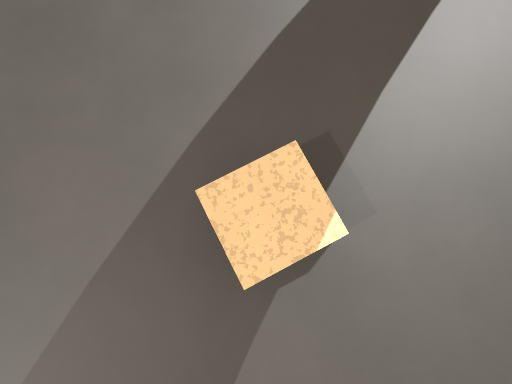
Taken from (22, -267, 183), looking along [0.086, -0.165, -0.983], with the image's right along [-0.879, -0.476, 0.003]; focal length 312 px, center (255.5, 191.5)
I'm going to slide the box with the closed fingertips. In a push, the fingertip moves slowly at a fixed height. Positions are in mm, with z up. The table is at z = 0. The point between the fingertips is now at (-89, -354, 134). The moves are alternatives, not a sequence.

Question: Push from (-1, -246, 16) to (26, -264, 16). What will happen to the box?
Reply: It slides, and turns clockwise by about 20° (seen from above).

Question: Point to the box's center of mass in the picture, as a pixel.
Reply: (270, 214)

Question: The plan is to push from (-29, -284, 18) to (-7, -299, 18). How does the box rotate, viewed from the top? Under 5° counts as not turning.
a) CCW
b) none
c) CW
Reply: a

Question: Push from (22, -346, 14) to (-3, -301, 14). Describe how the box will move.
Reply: It slides, and turns clockwise by about 15° (seen from above).

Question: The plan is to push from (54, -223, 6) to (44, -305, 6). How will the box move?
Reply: It slides, and turns clockwise by about 35° (seen from above).
